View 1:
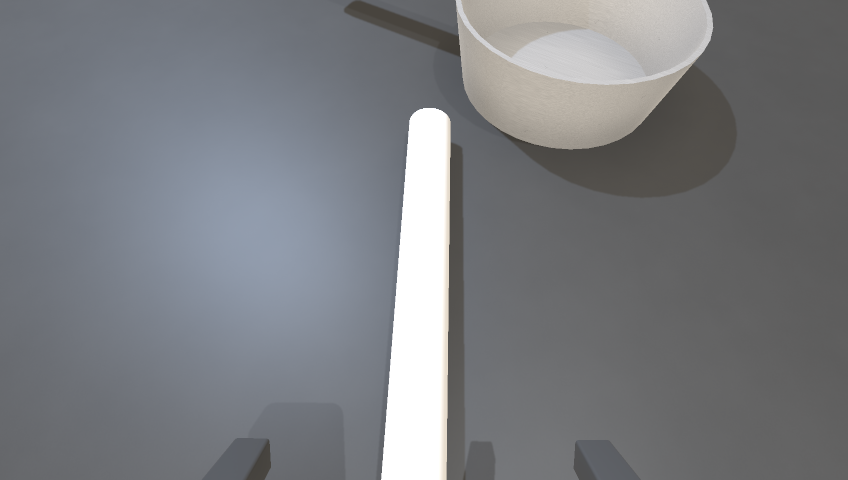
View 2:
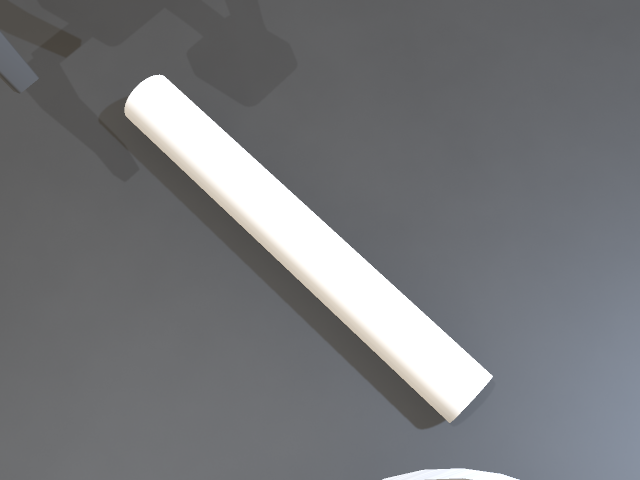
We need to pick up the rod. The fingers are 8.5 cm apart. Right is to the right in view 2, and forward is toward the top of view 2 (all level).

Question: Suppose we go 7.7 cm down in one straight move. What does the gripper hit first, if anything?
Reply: Nothing
